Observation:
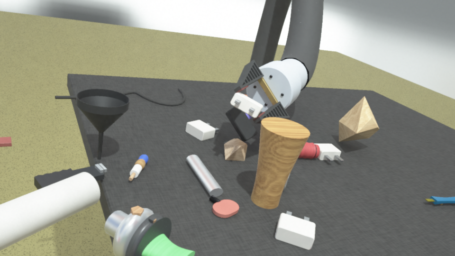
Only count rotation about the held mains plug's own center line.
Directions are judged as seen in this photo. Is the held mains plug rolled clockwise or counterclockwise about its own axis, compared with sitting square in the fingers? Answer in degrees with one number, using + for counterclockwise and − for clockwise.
+28

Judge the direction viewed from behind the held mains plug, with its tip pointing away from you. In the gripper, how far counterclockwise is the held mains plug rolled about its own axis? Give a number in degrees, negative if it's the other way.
-28
